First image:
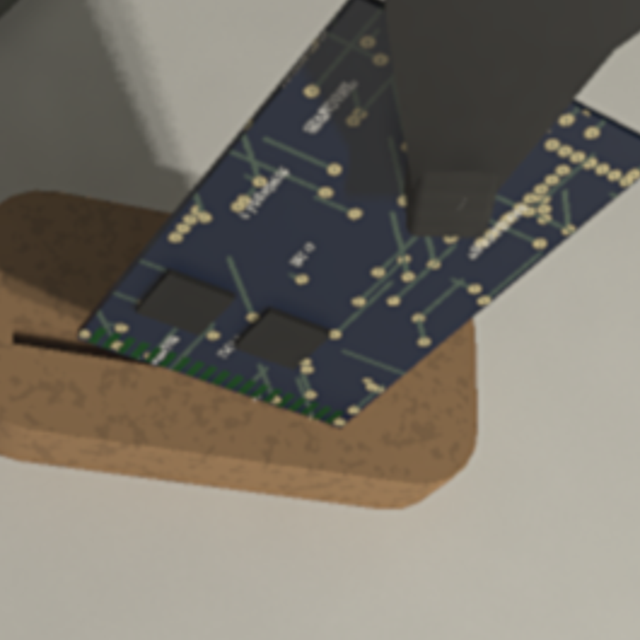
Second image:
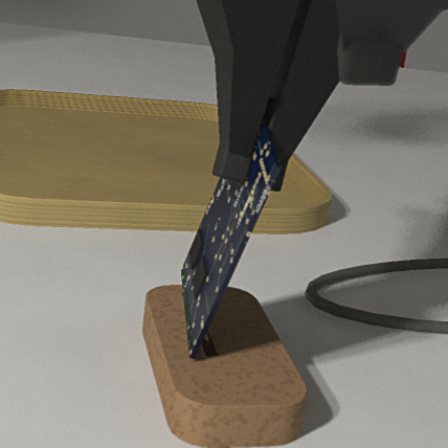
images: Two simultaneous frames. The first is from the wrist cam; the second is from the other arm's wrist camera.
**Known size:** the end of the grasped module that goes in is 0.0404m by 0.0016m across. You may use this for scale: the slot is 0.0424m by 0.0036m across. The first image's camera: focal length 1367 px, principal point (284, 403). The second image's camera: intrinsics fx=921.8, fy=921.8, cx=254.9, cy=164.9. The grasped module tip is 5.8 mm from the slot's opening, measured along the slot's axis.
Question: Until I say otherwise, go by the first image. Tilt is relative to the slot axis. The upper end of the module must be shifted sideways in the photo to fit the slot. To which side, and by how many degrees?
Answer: Left, 14°
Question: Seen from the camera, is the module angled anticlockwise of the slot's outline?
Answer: No
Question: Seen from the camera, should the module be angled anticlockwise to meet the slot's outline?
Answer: Yes
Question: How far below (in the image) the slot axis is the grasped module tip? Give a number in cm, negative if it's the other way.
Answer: +0.54
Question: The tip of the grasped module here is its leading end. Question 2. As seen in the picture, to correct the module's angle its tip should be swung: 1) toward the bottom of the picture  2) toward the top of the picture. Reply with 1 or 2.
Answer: 2
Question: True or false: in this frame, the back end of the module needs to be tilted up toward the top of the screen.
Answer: False
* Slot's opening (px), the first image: (166, 356)
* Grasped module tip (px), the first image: (214, 381)
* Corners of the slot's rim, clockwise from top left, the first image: (14, 320), (311, 368), (310, 391), (11, 344)
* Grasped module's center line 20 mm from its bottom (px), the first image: (293, 302)
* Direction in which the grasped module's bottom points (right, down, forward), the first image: [-0.53, 0.48, 0.70]
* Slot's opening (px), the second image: (198, 322)
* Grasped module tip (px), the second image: (187, 312)
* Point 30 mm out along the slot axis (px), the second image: (210, 229)
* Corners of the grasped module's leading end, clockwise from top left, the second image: (180, 271), (185, 272), (194, 359), (189, 358)
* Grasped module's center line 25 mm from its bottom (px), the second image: (216, 244)
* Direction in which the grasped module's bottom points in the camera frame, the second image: [-0.36, 0.83, 0.42]
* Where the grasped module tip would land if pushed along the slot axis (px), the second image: (185, 330)
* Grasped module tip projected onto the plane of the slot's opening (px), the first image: (203, 397)
